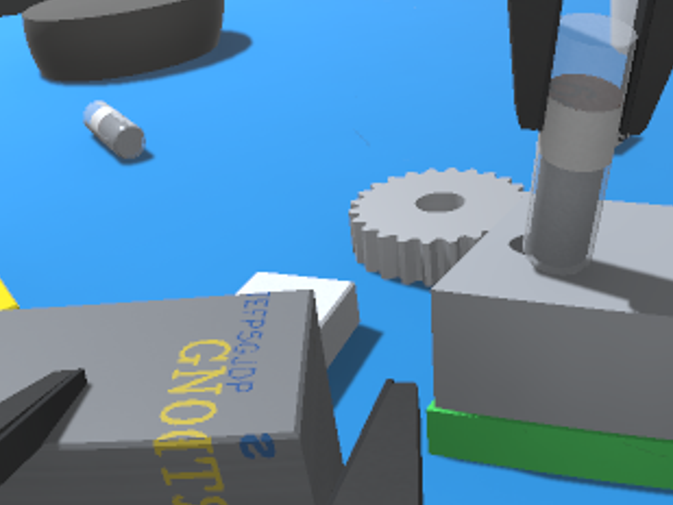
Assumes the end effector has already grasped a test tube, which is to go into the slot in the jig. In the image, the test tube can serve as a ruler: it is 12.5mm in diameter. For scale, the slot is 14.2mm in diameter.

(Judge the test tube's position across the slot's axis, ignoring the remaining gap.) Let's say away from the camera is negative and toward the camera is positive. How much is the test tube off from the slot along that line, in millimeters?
+11.3 mm
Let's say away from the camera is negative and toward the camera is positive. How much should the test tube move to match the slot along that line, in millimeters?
-11.3 mm
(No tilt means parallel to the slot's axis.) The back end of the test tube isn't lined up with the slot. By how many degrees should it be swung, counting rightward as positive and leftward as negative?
-6°
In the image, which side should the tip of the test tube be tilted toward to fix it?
Right
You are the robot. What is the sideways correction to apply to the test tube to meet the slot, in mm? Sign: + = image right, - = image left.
-2.0 mm
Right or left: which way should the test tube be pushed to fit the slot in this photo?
It should be pushed to the left.
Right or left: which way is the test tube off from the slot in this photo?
It's off to the right.
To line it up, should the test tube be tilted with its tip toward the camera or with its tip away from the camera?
Tilt it 19° with its tip toward the camera.
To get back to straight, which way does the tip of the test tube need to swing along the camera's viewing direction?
Toward the camera
